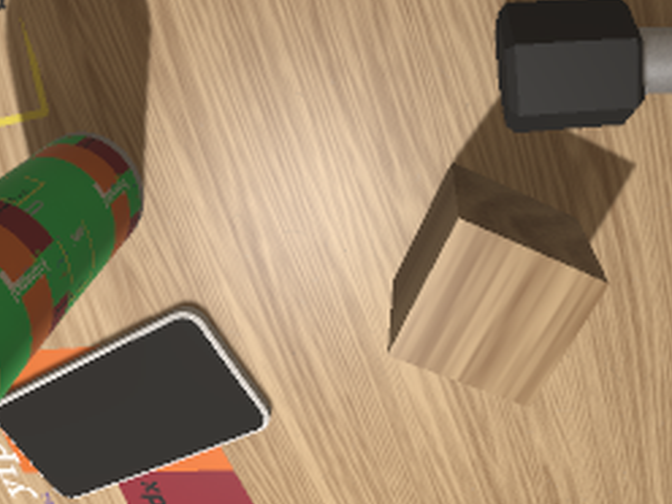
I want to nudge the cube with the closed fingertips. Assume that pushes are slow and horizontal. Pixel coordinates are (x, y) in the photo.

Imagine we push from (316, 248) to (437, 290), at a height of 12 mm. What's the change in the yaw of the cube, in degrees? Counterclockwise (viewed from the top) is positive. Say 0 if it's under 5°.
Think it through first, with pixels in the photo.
In the photo, it goes mostly right.
The center of mass is at (490, 281). Projected to the push's height, it's at (486, 262).
The push's line passes below the center of mass.
Pushing right, below the center of mass, turns it counterclockwise.
Answer: 34
